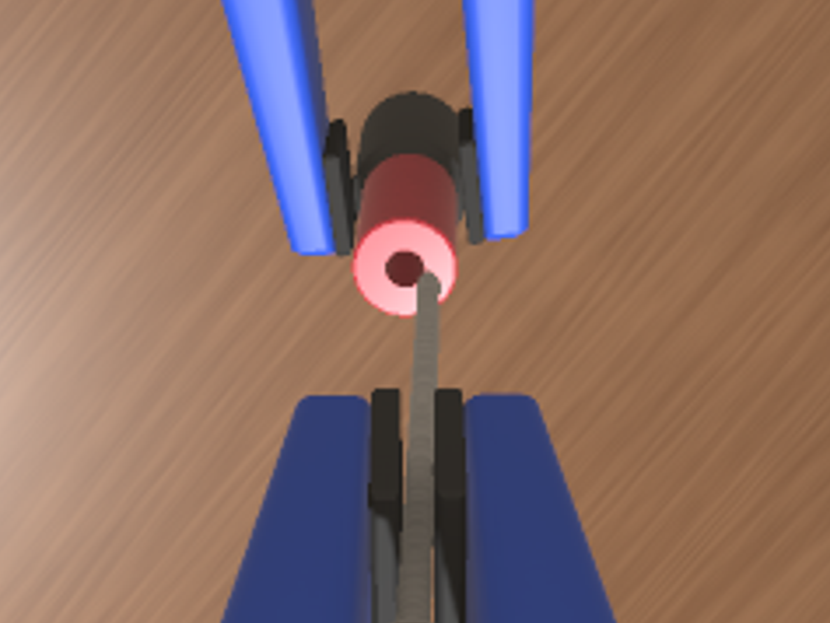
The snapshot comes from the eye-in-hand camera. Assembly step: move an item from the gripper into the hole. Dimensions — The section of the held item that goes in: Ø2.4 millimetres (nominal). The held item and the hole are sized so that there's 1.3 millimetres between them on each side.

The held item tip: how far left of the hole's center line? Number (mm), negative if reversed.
-2.8
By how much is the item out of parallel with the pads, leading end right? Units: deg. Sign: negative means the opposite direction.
1
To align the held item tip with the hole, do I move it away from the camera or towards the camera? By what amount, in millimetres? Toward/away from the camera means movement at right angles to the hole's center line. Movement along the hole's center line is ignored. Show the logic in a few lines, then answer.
Leading end at (429, 271), hole at (404, 268)
Gap along the axis ≈ 28.9 mm
Pushed straight in, it lands at (432, 182)
Its miss has a component of 87.5 px towards the camera
Scale that way ≈ 7.75 px/mm
Offset = 87.5 / 7.75 = 11.3 mm
Answer: 11.3 mm away
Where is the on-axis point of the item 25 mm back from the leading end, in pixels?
(425, 368)
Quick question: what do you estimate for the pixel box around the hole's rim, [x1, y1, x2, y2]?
[384, 250, 424, 287]
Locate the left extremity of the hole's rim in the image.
(384, 267)
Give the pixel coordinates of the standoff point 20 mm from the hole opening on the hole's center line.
(400, 334)
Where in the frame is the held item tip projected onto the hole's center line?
(398, 367)
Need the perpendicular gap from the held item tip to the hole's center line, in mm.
11.6
